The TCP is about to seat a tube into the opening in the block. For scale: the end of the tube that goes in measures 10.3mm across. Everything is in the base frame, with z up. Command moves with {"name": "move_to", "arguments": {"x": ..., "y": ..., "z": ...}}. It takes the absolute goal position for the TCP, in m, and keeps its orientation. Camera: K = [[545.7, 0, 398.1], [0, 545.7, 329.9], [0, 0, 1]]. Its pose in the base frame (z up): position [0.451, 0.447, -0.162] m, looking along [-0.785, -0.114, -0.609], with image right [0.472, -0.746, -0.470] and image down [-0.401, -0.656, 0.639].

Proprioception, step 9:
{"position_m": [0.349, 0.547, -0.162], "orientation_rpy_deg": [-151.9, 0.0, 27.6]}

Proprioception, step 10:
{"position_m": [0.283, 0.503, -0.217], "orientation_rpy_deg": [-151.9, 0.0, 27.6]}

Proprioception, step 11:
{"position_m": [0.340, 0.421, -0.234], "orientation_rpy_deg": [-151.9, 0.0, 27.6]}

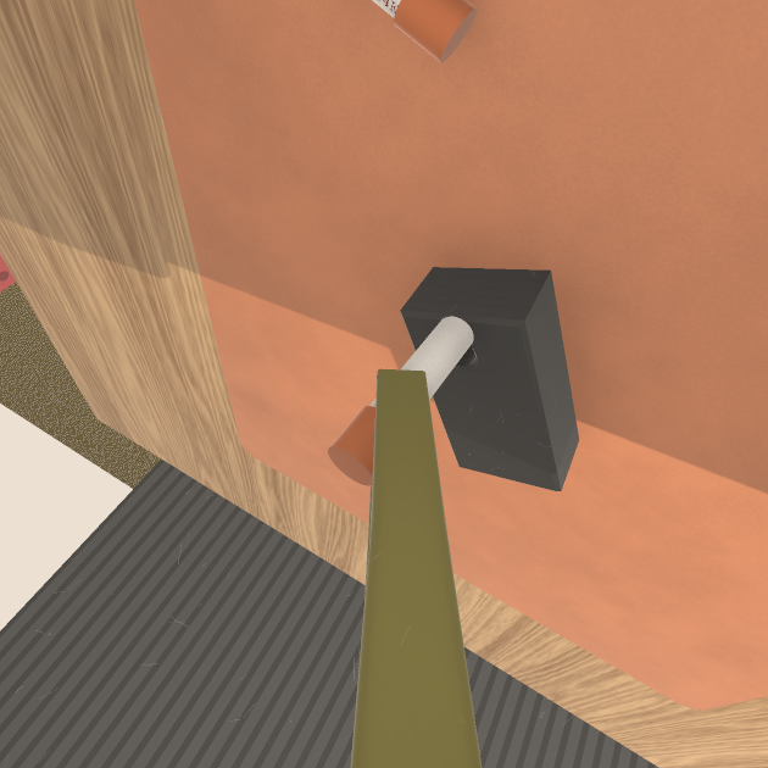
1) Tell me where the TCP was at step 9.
[0.349, 0.547, -0.162]
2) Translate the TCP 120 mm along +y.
{"name": "move_to", "arguments": {"x": 0.340, "y": 0.541, "z": -0.234}}
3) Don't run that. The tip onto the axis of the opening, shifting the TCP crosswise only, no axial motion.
{"name": "move_to", "arguments": {"x": 0.329, "y": 0.416, "z": -0.234}}
